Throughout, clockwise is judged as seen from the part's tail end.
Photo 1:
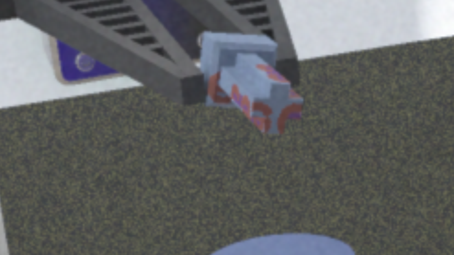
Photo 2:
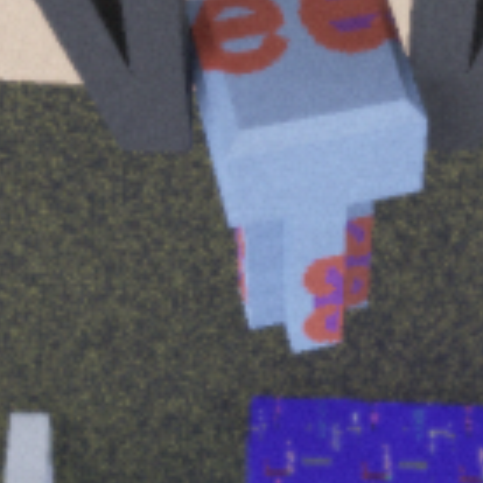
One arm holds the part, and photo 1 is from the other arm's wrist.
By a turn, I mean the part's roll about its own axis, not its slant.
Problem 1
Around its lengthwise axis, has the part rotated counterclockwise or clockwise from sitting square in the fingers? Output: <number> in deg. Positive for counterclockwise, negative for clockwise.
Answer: 13
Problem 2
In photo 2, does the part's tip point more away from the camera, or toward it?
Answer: away
